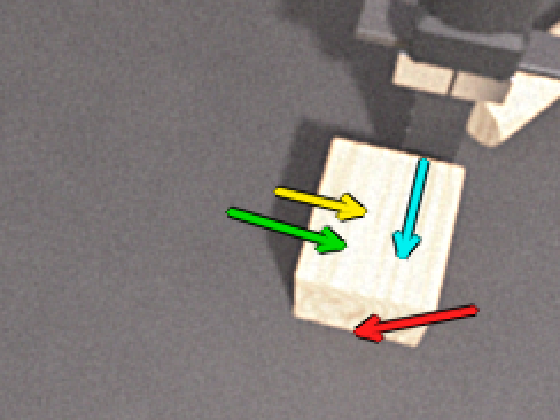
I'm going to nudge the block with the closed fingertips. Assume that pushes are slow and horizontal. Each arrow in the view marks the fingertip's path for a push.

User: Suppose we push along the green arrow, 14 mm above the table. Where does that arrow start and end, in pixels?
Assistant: From [230, 212] to [340, 244]

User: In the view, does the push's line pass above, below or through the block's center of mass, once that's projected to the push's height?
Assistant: Through it

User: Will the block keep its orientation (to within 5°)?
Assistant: Yes.
